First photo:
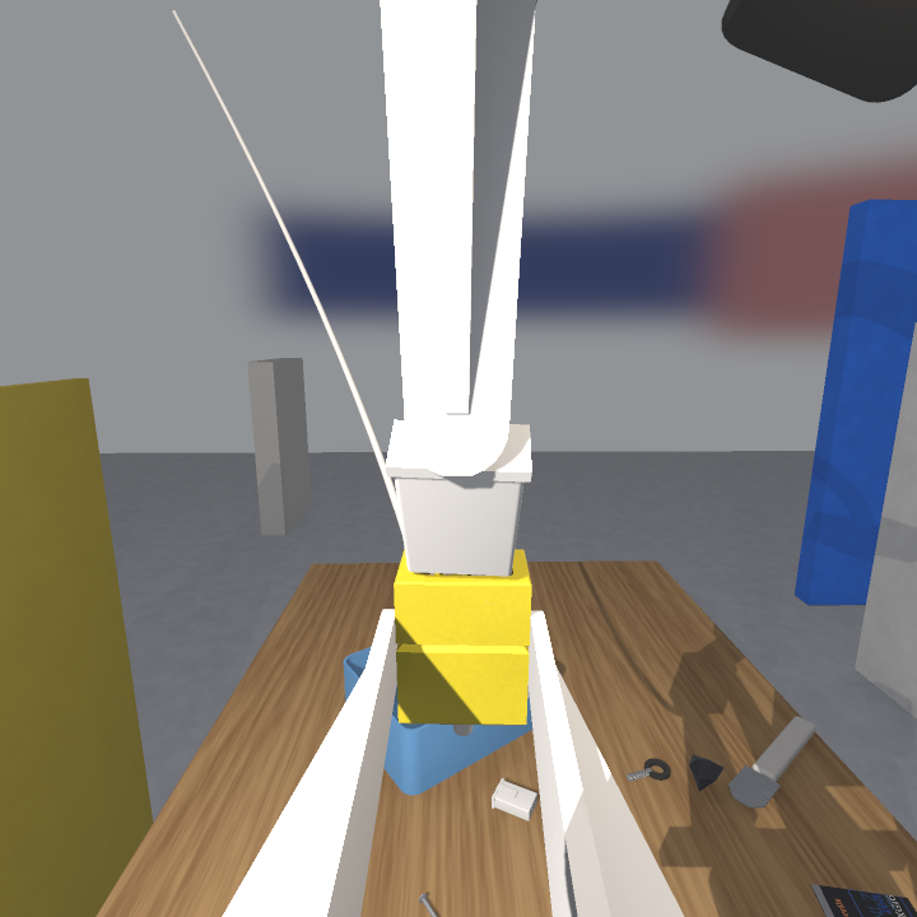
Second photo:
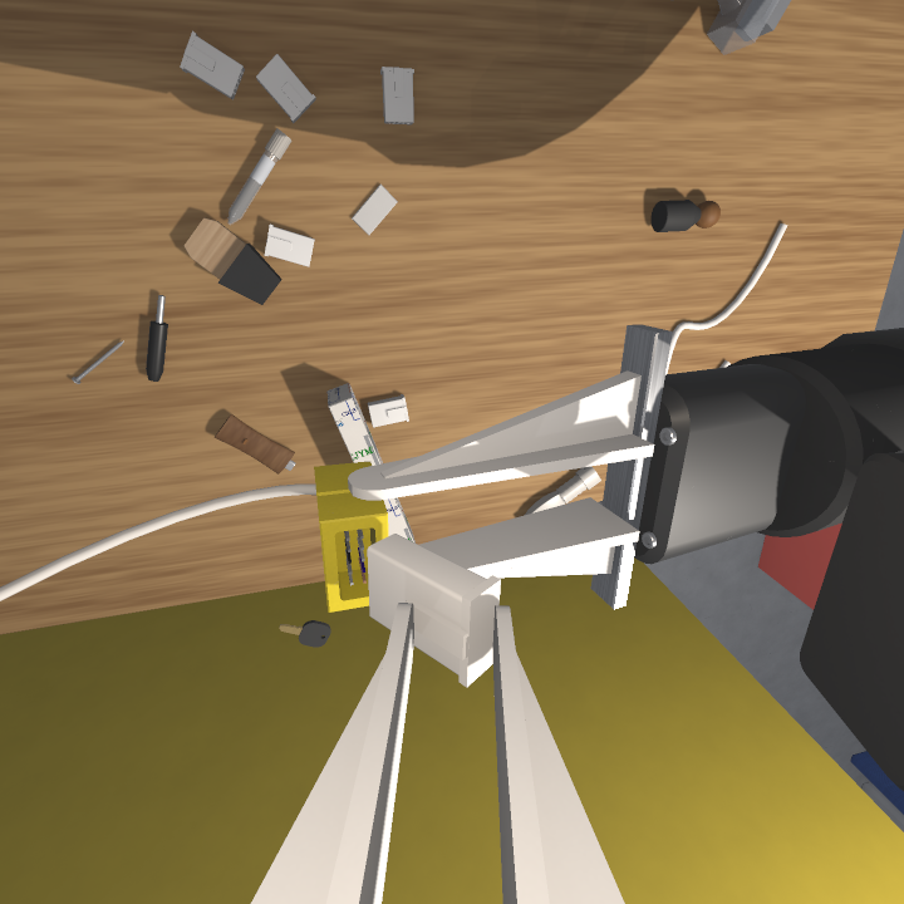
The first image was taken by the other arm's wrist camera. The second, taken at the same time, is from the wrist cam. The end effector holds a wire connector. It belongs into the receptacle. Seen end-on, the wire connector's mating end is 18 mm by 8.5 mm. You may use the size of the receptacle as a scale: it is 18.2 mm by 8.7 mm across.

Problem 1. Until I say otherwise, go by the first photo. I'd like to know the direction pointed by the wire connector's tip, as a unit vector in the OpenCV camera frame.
[0.00, 0.67, 0.74]
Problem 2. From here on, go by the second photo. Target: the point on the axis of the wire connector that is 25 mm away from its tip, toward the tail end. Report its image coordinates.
(470, 626)
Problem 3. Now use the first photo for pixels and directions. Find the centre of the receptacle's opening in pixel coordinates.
(463, 564)
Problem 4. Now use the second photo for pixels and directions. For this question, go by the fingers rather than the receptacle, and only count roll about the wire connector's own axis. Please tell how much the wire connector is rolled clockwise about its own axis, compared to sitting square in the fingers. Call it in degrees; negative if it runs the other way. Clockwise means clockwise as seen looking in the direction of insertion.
1
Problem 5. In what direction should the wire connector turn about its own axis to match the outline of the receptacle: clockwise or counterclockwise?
Counterclockwise
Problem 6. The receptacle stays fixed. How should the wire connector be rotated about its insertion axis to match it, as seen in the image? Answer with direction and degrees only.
counterclockwise 2 degrees
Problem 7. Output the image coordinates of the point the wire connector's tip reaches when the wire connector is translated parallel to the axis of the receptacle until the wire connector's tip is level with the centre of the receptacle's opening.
(379, 563)
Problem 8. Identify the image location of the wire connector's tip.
(382, 574)
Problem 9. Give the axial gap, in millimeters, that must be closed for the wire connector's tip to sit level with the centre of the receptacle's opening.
4.5 mm
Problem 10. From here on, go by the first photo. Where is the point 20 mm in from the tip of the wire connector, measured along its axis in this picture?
(460, 482)
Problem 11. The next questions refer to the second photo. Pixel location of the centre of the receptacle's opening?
(357, 565)
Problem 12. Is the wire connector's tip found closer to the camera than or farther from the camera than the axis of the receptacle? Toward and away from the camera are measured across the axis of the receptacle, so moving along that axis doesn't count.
Farther
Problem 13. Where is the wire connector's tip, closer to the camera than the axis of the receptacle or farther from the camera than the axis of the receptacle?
Farther
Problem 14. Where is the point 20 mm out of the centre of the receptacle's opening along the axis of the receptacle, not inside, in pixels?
(369, 624)
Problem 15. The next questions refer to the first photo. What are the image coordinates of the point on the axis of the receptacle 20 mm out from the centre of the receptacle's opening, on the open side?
(463, 461)
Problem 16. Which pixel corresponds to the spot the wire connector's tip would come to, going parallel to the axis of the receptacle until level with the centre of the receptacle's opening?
(460, 576)
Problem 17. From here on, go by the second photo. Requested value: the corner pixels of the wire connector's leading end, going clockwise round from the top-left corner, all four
(366, 546), (396, 531), (397, 600), (368, 617)
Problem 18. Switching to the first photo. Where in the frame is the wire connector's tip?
(460, 553)
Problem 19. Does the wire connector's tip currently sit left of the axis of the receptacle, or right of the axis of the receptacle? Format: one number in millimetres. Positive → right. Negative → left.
-0.5
